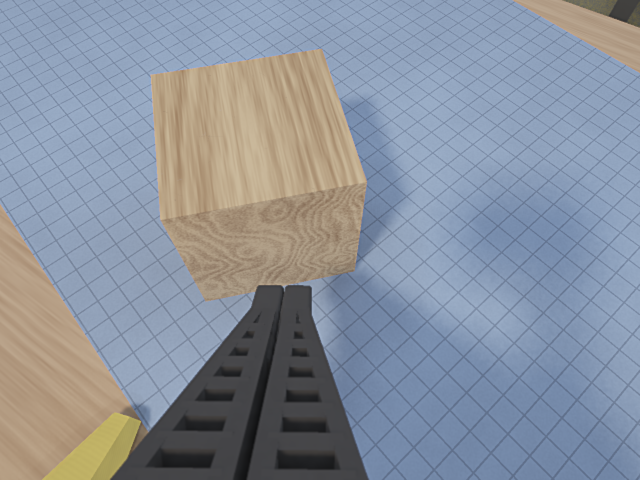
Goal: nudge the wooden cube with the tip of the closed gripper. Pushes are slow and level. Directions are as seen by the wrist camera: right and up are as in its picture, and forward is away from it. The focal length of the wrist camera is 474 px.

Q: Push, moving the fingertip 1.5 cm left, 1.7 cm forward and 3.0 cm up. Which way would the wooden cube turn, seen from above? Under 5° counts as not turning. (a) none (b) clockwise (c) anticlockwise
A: b

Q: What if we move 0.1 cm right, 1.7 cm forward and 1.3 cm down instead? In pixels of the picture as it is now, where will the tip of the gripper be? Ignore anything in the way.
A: (294, 337)

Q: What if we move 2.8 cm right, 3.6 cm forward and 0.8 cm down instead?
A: (376, 313)
